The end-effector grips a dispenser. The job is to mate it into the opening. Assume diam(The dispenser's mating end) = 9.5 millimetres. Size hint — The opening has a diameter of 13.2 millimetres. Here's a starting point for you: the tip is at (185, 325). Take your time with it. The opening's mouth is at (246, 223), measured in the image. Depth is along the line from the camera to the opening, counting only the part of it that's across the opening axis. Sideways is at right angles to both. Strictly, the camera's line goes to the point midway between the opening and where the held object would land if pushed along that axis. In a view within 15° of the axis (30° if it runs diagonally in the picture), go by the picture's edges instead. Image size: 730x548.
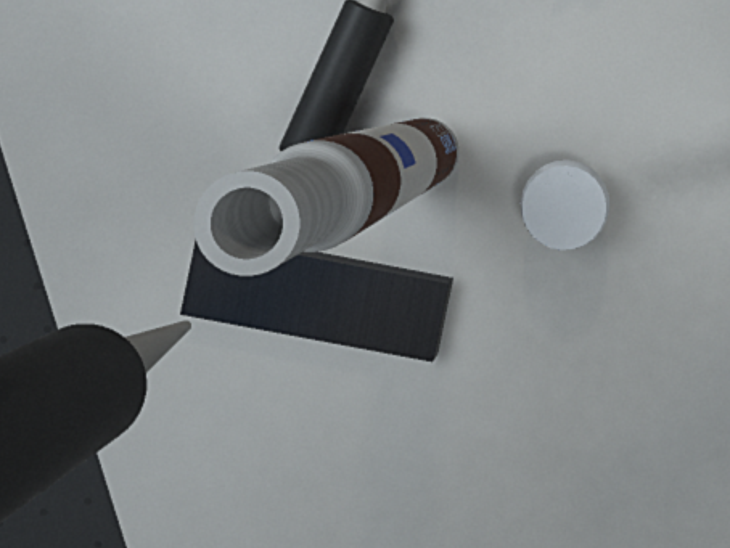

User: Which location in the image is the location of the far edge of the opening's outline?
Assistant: (214, 239)

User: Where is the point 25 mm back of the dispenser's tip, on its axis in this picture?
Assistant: (50, 404)

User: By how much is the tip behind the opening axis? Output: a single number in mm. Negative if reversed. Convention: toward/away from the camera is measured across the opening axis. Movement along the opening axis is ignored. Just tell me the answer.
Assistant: 13

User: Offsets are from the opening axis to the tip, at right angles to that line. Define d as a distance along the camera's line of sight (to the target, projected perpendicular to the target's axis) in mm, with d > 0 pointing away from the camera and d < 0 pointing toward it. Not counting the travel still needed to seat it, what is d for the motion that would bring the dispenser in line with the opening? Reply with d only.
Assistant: -13

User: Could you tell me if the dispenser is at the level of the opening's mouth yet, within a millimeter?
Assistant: no

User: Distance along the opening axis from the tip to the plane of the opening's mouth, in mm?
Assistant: 7 mm

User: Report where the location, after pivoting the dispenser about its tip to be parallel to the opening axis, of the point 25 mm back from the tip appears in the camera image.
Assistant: (49, 405)

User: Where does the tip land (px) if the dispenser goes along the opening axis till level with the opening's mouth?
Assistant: (212, 310)

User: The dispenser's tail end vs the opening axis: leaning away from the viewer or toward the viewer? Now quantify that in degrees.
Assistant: 0°

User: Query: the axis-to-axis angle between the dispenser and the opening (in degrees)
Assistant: 1°
